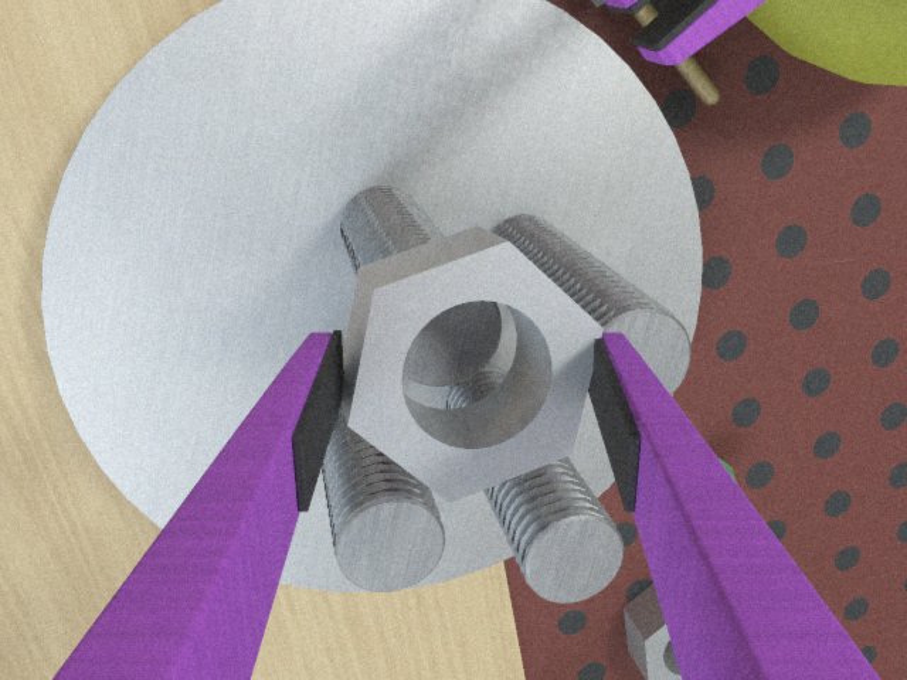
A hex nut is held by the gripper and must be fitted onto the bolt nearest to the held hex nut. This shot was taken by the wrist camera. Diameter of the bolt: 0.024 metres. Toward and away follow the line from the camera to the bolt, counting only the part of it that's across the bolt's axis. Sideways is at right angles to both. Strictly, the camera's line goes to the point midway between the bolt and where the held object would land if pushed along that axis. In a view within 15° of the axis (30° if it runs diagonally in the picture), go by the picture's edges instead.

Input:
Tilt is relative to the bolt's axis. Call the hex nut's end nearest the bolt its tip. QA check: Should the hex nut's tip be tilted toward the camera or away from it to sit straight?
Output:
The tip should be tilted 6° toward the camera.
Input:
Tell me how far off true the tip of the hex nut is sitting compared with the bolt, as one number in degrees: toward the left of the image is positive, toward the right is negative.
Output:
3°
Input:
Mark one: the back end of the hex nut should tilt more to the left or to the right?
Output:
left
